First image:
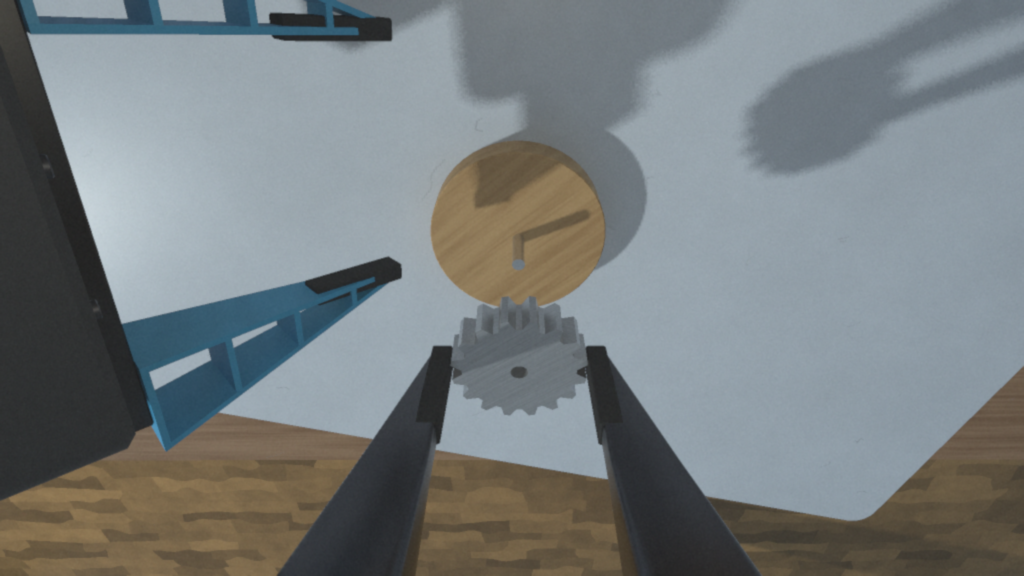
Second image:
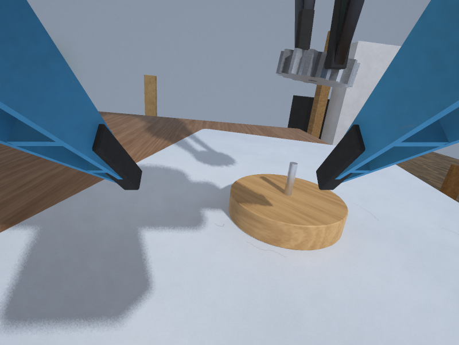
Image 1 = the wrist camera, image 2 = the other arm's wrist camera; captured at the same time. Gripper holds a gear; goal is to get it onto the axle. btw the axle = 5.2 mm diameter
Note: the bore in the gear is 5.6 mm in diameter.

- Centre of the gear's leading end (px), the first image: [518, 345]
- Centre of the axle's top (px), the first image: [518, 264]
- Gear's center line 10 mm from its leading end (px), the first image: [519, 368]
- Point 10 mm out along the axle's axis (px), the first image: [518, 277]
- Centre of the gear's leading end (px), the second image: [312, 80]
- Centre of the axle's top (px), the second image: [293, 163]
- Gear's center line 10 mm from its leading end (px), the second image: [317, 62]
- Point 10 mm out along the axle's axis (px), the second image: [296, 148]
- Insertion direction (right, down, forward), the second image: [-0.10, 0.93, 0.34]
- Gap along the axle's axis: 51 mm
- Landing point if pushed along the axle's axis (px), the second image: [295, 163]
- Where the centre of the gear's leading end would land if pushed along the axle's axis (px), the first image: [518, 267]

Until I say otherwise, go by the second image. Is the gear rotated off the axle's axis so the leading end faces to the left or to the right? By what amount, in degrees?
5 deg left

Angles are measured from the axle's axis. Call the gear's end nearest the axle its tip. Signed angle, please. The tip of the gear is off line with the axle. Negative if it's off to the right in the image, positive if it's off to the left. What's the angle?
5°

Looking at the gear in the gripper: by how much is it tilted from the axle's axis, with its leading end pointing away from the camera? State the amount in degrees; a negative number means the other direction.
-2

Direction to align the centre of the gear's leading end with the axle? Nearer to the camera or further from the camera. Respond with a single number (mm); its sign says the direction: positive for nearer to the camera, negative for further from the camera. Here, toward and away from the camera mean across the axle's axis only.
+1

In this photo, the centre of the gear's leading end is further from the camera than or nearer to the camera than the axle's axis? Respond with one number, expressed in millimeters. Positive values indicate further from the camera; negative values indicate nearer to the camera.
+1

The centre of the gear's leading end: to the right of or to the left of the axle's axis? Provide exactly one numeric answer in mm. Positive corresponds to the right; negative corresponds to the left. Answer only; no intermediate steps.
+1
